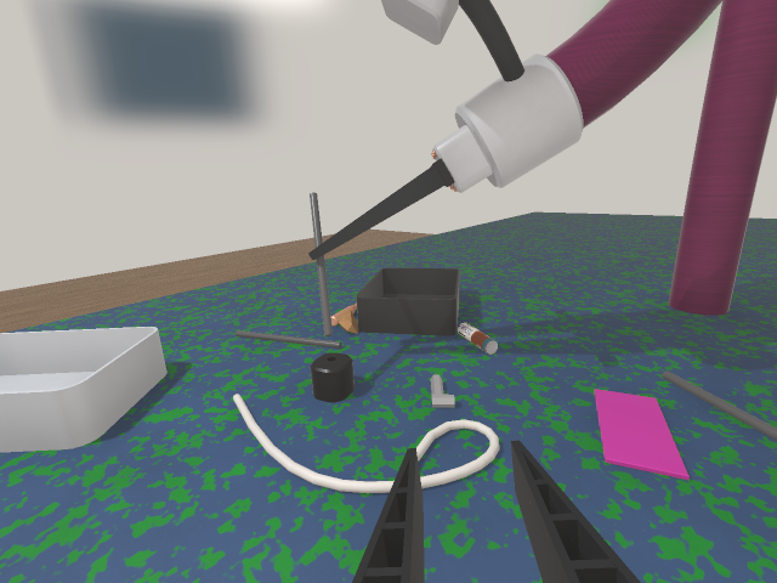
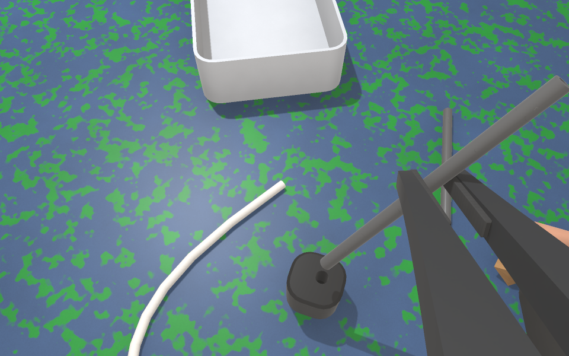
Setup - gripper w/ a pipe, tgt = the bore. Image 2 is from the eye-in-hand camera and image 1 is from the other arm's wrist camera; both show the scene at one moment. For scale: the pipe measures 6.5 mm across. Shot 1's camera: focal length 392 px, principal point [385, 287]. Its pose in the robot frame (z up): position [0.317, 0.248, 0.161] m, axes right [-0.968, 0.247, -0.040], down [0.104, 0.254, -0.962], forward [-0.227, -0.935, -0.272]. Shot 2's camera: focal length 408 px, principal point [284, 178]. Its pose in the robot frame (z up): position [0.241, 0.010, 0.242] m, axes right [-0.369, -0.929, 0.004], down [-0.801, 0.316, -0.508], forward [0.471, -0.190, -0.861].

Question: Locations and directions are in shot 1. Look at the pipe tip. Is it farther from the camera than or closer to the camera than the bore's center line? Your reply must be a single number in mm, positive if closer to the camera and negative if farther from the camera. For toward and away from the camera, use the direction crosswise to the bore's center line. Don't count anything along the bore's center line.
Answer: -0.3
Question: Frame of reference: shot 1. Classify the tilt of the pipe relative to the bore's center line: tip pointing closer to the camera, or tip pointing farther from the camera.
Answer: Closer
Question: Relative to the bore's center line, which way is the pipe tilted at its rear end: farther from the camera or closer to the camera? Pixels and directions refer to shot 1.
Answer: Farther
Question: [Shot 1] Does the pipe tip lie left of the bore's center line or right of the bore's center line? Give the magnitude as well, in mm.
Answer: Left, 0.6 mm
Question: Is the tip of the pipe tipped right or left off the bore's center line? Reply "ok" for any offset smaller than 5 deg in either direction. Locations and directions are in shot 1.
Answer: ok
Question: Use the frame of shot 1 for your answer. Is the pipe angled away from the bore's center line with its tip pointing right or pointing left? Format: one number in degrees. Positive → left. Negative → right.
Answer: -1
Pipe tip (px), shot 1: [328, 335]
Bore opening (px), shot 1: [331, 359]
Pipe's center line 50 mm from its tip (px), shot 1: [322, 274]
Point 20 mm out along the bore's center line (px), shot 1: [329, 335]
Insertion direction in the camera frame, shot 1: [0.04, 0.96, 0.27]
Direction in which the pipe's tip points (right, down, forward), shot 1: [0.15, 0.94, -0.30]
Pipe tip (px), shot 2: [325, 263]
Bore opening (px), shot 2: [321, 277]
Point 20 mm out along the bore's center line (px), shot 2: [325, 265]
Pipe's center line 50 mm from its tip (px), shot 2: [395, 210]
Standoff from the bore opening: 19.9 mm
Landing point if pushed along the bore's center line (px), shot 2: [322, 276]
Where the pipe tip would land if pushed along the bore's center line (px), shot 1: [330, 359]
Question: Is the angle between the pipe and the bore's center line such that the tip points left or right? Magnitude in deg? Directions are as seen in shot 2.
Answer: Left, 27 deg
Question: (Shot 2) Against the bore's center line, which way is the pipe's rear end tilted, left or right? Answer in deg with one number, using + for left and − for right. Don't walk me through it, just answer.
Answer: -27
